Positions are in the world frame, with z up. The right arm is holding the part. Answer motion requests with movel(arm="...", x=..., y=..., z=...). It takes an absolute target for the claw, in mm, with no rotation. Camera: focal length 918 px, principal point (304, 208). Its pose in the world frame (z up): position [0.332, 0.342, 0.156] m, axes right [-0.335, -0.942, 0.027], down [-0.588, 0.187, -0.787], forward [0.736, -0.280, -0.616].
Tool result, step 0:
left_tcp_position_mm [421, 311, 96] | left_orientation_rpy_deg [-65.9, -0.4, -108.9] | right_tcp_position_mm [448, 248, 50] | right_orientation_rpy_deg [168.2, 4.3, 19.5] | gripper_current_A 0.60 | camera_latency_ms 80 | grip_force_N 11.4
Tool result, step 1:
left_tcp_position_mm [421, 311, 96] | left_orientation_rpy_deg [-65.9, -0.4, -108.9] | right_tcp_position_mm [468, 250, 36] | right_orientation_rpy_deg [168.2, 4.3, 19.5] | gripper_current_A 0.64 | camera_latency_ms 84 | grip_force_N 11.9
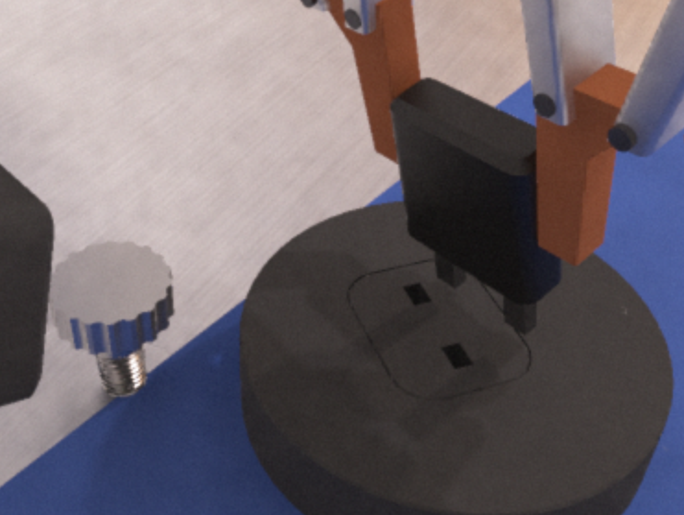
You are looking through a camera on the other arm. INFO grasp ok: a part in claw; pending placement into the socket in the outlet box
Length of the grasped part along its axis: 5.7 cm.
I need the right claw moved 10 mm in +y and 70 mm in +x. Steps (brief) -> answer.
Now at [468, 250, 36]
Move by [70, 10, 0]
x: 468 + 70 = 538
y: 250 + 10 = 260
z: 36 + 0 = 36
Final answer: movel(arm="right", x=538, y=260, z=36)
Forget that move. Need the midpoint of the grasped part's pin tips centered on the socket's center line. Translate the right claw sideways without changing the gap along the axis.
movel(arm="right", x=469, y=262, z=36)
